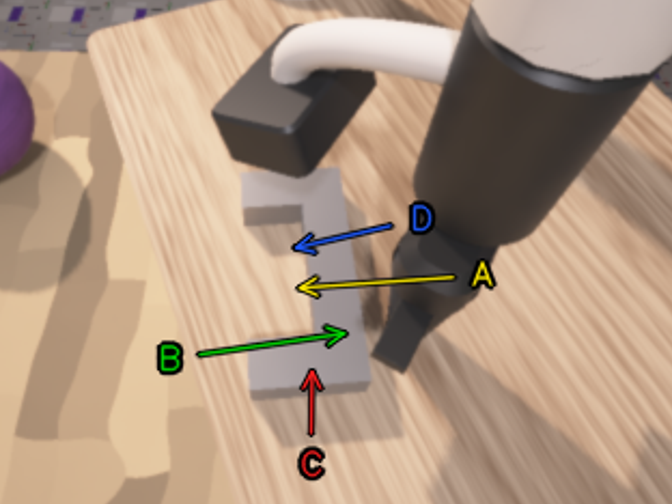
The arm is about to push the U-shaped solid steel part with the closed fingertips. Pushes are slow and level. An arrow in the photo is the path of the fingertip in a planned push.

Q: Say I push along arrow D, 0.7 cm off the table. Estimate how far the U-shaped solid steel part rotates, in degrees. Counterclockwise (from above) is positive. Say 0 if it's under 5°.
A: 28
